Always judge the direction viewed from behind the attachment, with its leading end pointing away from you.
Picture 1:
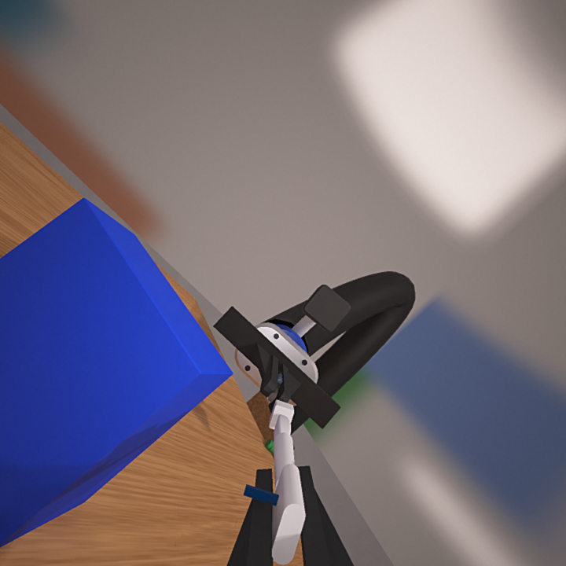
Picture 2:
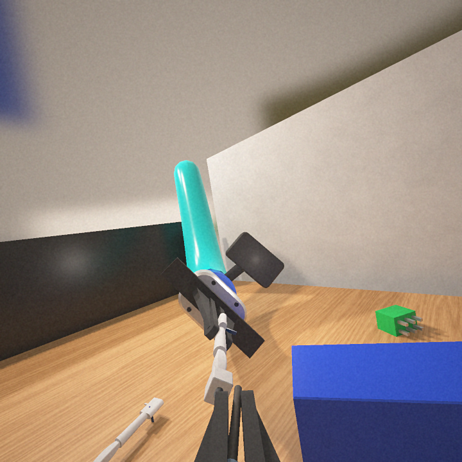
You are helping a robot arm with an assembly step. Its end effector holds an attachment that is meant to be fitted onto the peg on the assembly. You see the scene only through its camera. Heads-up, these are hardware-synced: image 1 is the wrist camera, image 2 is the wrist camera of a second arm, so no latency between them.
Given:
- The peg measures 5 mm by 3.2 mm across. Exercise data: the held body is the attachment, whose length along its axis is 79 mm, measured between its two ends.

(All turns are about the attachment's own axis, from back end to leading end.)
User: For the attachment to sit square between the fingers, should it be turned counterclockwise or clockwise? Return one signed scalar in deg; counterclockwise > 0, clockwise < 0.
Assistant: +21
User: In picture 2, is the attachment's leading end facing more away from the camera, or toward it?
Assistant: Toward
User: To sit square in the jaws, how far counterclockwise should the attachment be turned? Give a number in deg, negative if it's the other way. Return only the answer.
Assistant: +21
